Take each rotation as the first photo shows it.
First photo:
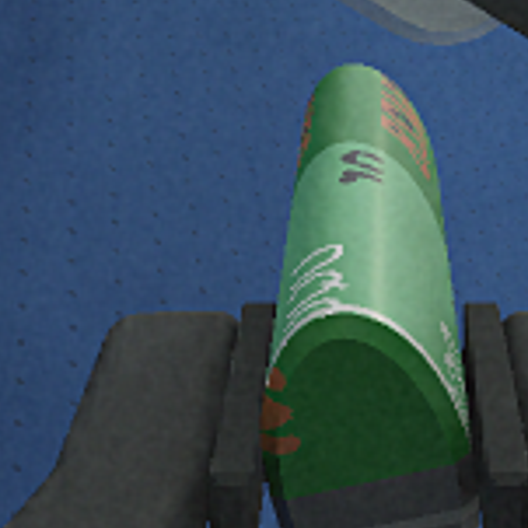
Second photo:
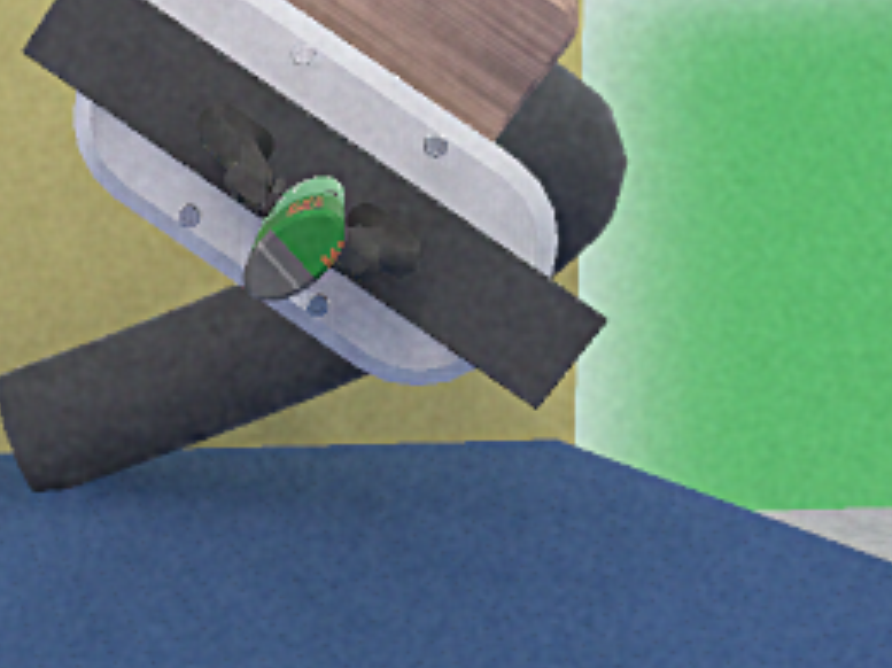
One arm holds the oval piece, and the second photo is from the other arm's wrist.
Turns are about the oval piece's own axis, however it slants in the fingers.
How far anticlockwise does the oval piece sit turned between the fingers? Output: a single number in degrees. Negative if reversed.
13.2
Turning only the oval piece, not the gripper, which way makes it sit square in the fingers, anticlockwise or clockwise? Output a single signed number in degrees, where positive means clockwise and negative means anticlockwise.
13.2
